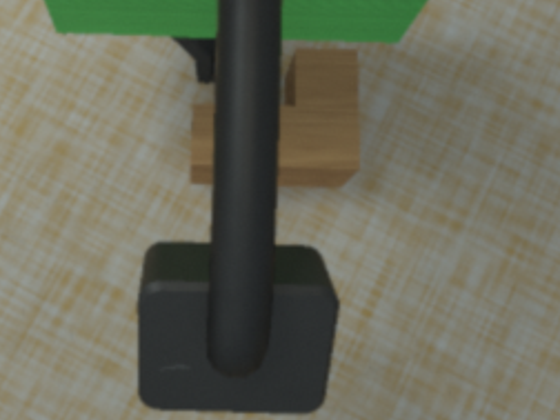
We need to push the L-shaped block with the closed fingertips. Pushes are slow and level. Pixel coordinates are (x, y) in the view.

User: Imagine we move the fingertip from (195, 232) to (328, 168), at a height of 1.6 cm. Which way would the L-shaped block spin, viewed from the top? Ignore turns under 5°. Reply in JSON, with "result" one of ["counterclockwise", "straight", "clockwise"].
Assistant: {"result": "counterclockwise"}
